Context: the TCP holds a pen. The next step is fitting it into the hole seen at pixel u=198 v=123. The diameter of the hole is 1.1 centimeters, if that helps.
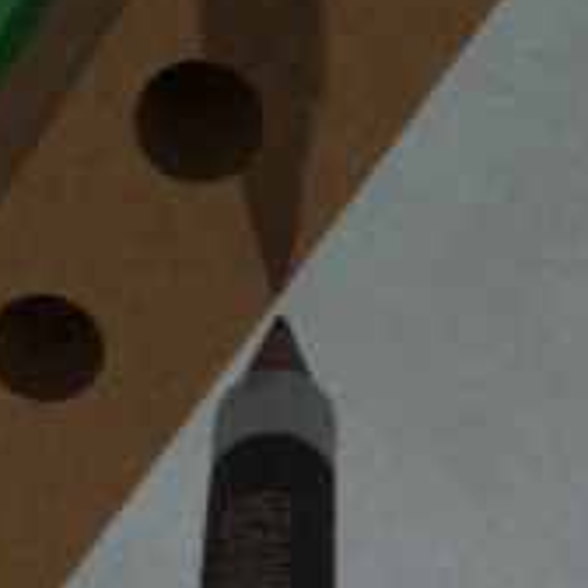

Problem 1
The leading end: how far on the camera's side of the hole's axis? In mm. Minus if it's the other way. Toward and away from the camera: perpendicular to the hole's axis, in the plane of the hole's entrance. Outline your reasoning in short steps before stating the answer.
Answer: Leading end at (280, 319), hole at (198, 123)
Gap along the axis ≈ 1.0 mm
Pushed straight in, it lands at (281, 314)
Its miss has a component of 183.5 px farther from the camera
Scale that way ≈ 10.77 px/mm
Offset = 183.5 / 10.77 = 17.0 mm
Answer: -17.0
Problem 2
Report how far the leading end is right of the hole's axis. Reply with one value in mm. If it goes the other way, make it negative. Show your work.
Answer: Leading end at (280, 319), hole at (198, 123)
Gap along the axis ≈ 1.0 mm
Pushed straight in, it lands at (281, 314)
Its miss has a component of 99.3 px right
Scale that way ≈ 11.52 px/mm
Offset = 99.3 / 11.52 = 8.6 mm
Answer: +8.6
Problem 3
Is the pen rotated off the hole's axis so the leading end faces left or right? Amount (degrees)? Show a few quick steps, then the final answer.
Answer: Leading end at (280, 319)
30 mm back along its center line: (271, 498)
If it were straight, that would be at (270, 497)
The difference has a component of 1.1 px right
At about 12.67 px/mm, that's 1.1 / 12.67 = 0.1 mm
Its tail end leans asin(0.1 / 30) = 0° that way
Answer: 0°
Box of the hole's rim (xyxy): [134, 59, 263, 184]
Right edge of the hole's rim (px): (263, 128)
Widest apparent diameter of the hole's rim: 130 px
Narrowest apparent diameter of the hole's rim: 124 px
